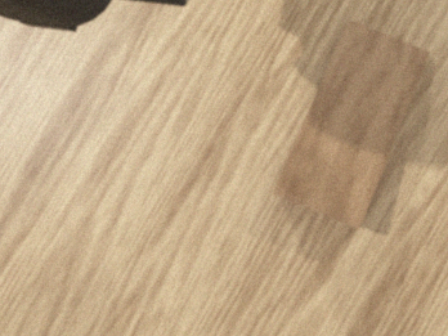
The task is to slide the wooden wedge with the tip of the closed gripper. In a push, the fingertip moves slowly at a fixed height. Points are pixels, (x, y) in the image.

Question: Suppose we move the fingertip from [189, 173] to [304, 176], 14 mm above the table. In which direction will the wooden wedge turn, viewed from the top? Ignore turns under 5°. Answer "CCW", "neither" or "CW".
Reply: CCW
